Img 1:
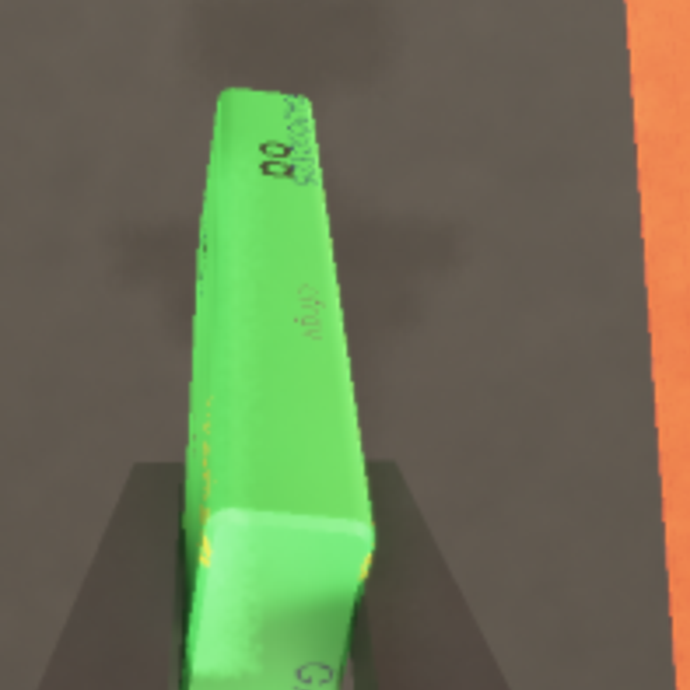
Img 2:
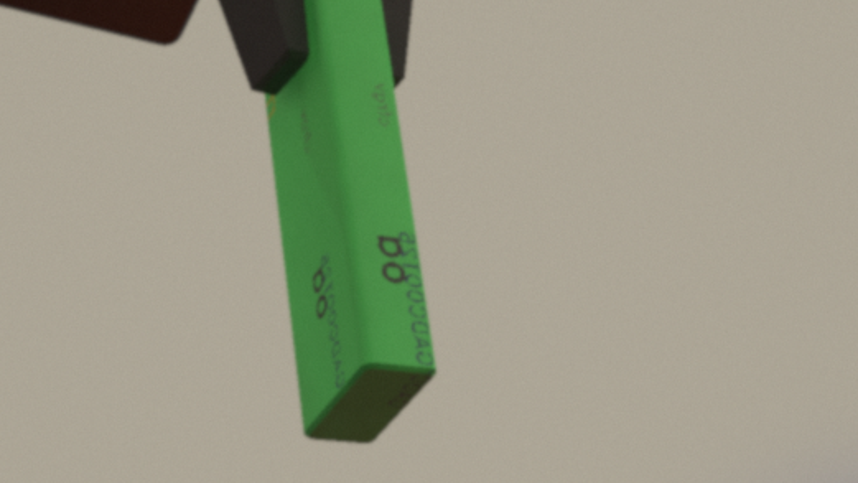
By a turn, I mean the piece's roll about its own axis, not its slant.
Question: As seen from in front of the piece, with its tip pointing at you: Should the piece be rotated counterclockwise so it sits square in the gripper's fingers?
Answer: No

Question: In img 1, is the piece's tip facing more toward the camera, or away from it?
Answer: Away

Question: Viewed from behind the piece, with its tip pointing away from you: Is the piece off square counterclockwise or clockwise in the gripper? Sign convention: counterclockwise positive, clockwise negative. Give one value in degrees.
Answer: -8
